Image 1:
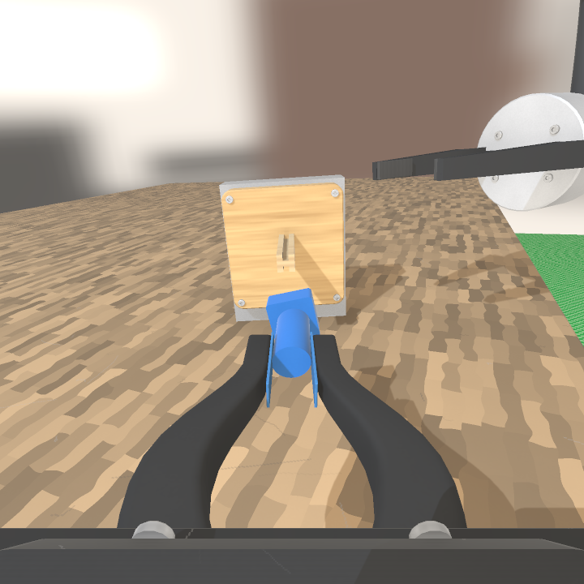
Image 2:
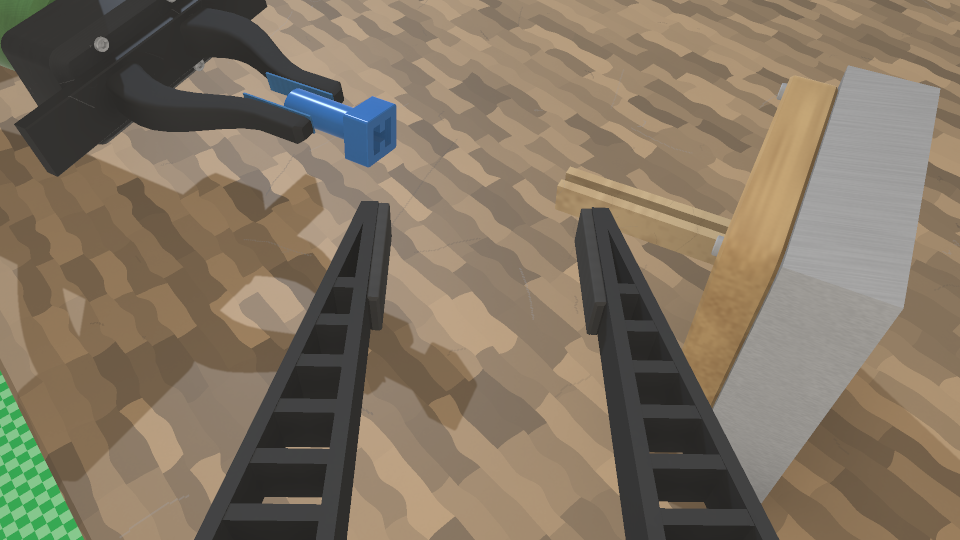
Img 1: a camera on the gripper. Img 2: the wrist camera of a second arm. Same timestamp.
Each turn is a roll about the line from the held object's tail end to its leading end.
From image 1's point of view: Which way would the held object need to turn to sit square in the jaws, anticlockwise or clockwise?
Clockwise
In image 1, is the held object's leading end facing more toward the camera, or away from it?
Away
